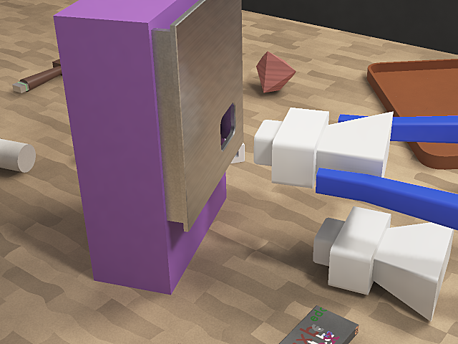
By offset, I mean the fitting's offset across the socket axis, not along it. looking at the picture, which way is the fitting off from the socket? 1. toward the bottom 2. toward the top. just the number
1

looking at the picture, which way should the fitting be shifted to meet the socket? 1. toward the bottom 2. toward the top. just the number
2

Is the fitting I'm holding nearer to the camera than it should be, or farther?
It's nearer than it should be.
